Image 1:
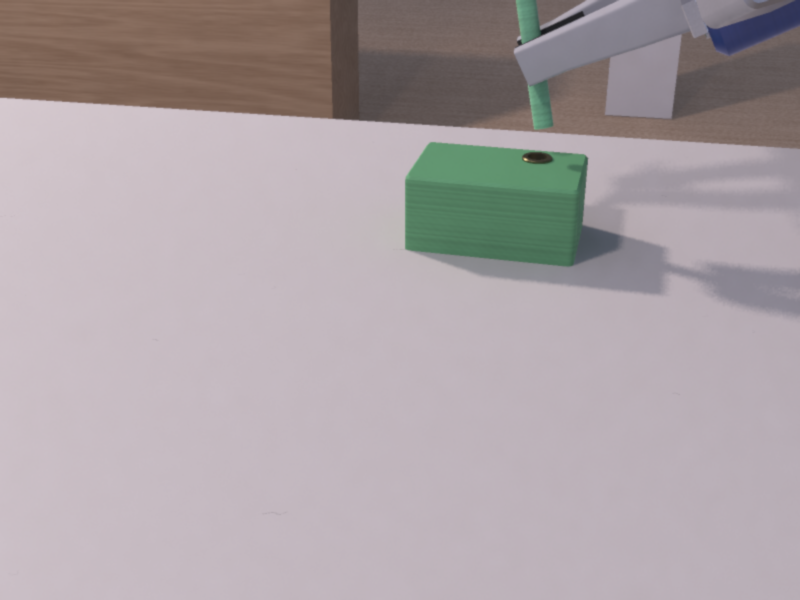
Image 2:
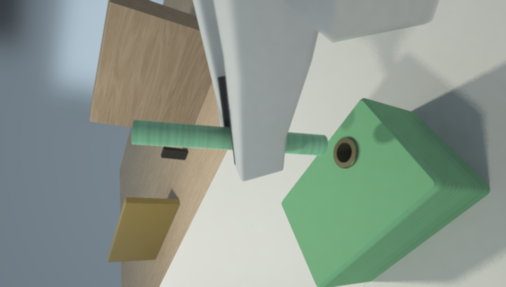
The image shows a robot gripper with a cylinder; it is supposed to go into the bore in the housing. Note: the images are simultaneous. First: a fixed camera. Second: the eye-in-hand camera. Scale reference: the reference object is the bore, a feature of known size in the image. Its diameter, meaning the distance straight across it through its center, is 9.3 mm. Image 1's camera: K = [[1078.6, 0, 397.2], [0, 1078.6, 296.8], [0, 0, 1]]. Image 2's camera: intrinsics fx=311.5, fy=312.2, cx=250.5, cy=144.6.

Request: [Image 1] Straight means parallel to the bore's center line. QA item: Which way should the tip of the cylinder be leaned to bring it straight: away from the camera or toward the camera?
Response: The tip should be leaned 10° away from the camera.
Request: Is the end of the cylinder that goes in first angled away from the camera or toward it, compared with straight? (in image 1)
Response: toward
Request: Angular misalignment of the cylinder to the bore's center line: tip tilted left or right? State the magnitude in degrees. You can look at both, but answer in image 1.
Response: right, 12°
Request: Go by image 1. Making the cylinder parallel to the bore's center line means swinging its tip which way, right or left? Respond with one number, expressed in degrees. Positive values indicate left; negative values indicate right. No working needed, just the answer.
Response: 12
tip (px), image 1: (543, 127)
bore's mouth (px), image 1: (537, 156)
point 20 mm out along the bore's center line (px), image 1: (540, 115)
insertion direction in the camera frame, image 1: [0.00, 0.89, 0.45]
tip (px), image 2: (323, 145)
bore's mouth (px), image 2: (343, 152)
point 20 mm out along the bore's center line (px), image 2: (310, 147)
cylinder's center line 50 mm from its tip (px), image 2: (205, 137)
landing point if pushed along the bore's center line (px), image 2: (346, 149)
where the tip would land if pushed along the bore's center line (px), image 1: (541, 156)
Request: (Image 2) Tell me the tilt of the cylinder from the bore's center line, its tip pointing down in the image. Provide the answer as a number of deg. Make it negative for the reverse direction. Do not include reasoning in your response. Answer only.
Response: -5
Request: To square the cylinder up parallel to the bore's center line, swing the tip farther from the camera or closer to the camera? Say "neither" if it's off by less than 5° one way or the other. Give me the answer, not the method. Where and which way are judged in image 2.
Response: farther
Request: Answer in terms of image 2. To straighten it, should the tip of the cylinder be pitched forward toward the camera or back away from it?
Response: The tip should be pitched back away from the camera.
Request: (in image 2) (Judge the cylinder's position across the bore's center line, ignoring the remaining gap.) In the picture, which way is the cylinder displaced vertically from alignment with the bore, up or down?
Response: Up
